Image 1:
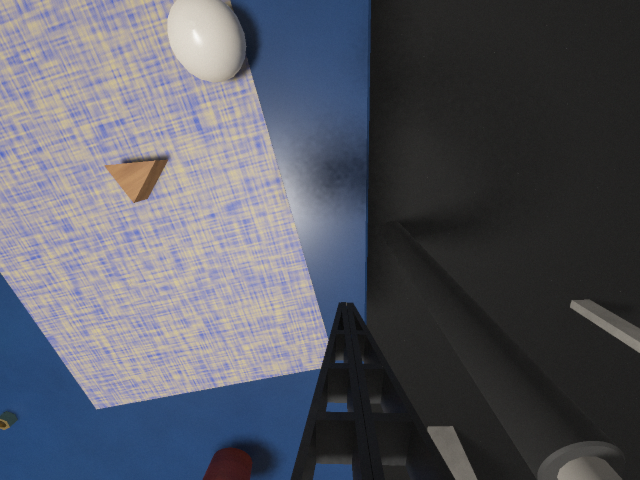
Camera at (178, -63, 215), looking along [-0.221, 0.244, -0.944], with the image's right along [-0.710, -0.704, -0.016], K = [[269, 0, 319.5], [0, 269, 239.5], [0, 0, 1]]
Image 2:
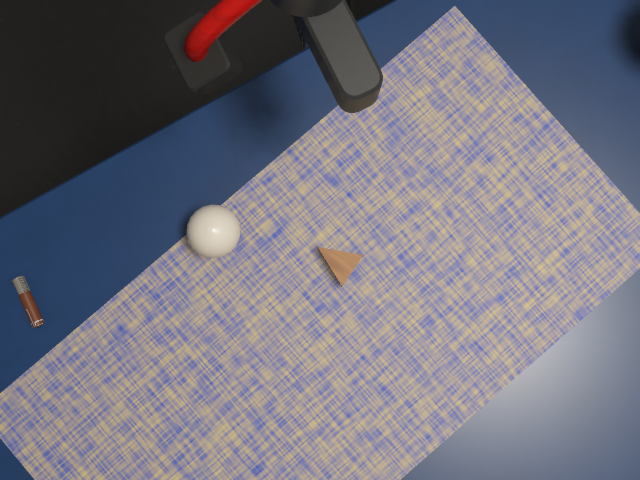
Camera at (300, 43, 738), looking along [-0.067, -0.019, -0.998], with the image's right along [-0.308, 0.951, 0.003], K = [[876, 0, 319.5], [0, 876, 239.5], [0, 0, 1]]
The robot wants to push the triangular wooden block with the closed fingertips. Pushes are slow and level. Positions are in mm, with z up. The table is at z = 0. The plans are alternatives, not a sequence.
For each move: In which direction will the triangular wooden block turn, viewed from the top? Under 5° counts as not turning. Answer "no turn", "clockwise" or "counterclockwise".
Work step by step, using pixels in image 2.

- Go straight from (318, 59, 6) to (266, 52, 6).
Center of mass: (340, 263)
Path: (329, 328) to (340, 266)
The line of the push goes through the center of mass.
The fingertip meets that side 48° from head-on, so it slides along it, and the force ends up right of the center of mass.
That turns it counterclockwise.
Answer: counterclockwise

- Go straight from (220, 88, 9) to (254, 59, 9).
Center of mass: (340, 263)
Path: (398, 226) to (352, 255)
Looking along the push, its line passes 1 mm right of the center of mass.
The fingertip meets that side 48° from head-on, so it slides along it, and the force ends up left of the center of mass.
That turns it clockwise.
Answer: clockwise

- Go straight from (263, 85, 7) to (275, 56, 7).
Center of mass: (340, 263)
Path: (379, 275) to (341, 277)
Looking along the push, its line passes 12 mm left of the center of mass.
Pushing on the left turns it clockwise.
Answer: clockwise

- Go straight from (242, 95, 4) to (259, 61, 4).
Center of mass: (340, 263)
Path: (398, 255) to (353, 261)
The line of the push goes through the center of mass.
The fingertip meets that side 42° from head-on, so it slides along it, and the force ends up right of the center of mass.
That turns it counterclockwise.
Answer: counterclockwise

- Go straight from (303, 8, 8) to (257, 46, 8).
Center of mass: (340, 263)
Path: (276, 291) to (337, 253)
Looking along the push, its line passes 8 mm left of the center of mass.
Pushing on the left turns it clockwise.
Answer: clockwise

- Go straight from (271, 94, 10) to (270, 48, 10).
Center of mass: (340, 263)
Path: (386, 287) to (335, 269)
Looking along the push, its line passes 7 mm left of the center of mass.
Pushing on the left turns it clockwise.
Answer: clockwise
